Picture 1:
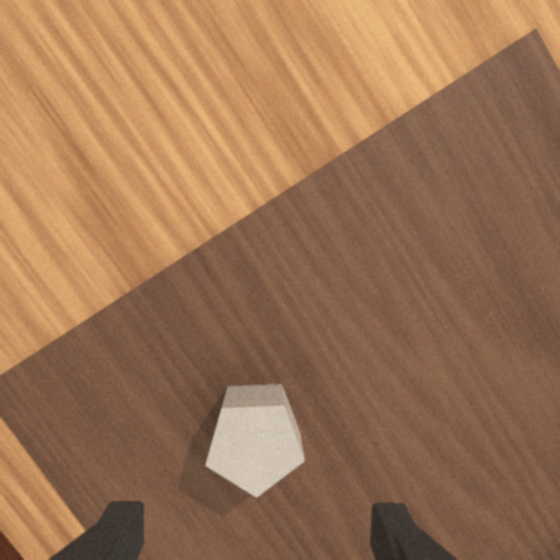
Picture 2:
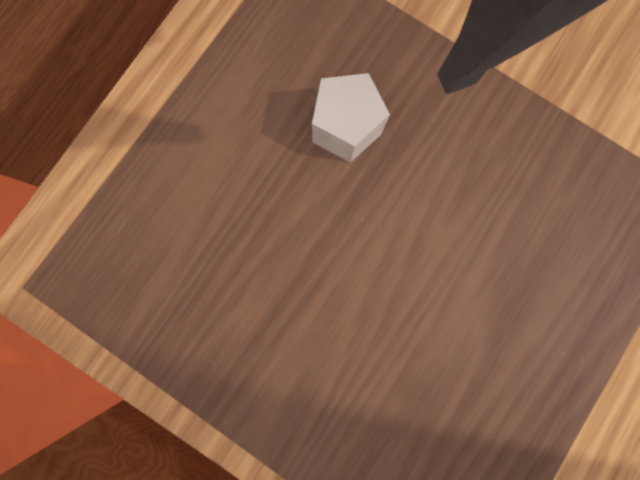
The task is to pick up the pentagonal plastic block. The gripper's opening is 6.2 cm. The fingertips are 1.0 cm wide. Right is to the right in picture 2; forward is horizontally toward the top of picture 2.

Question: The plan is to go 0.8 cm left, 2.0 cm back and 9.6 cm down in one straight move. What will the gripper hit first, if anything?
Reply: The pentagonal plastic block
